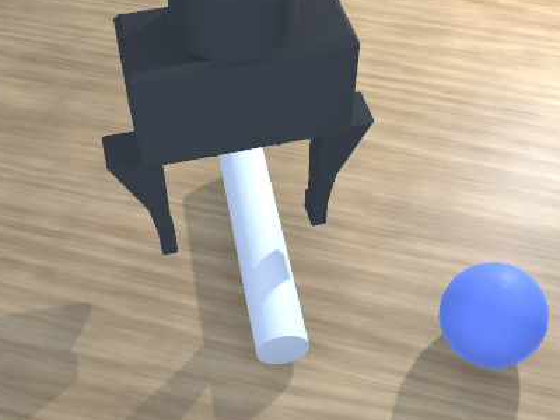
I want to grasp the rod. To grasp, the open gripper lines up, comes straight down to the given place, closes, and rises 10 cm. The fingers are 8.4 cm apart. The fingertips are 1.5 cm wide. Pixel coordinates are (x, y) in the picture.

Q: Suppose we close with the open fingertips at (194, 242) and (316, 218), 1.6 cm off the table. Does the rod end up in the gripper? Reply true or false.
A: true
